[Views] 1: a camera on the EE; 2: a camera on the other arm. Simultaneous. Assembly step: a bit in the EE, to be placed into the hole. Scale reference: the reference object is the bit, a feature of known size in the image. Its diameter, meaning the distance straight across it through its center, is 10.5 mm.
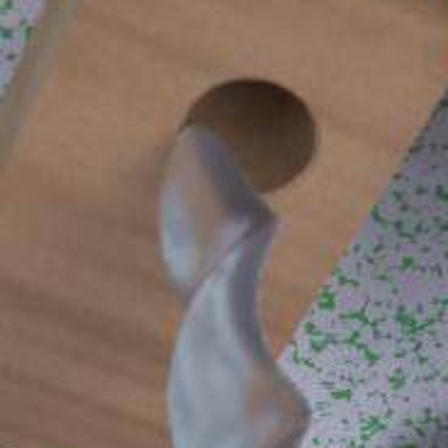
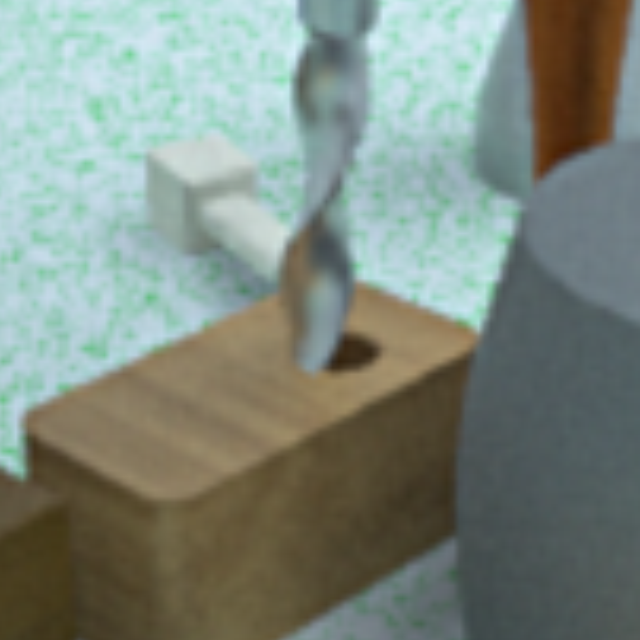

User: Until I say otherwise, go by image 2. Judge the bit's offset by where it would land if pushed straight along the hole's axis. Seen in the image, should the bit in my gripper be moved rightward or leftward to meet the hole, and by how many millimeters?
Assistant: Rightward, 3.7 mm
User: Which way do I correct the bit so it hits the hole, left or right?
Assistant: right
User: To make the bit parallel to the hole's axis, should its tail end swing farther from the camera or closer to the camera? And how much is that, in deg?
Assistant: closer, 1°
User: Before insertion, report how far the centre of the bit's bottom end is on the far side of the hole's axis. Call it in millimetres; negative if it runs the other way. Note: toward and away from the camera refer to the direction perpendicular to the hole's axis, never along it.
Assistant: -1.9
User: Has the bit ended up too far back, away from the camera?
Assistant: No
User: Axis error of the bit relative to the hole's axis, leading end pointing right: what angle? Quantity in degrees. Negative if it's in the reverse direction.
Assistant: -5
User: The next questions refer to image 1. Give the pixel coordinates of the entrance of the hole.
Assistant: [249, 140]
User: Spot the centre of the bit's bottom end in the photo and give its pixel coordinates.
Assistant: [215, 172]
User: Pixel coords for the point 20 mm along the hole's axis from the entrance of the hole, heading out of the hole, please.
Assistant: [246, 272]
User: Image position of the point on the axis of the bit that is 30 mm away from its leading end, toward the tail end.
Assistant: [235, 370]
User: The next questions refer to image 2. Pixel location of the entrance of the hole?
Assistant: [336, 350]
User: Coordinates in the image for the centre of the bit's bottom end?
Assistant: [308, 355]
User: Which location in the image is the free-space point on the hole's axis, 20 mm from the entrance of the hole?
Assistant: [336, 215]
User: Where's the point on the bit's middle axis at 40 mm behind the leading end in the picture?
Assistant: [332, 73]
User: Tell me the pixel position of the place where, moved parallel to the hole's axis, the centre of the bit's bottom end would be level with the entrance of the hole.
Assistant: [308, 357]
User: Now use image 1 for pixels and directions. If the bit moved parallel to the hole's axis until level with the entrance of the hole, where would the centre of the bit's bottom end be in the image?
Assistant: [215, 170]
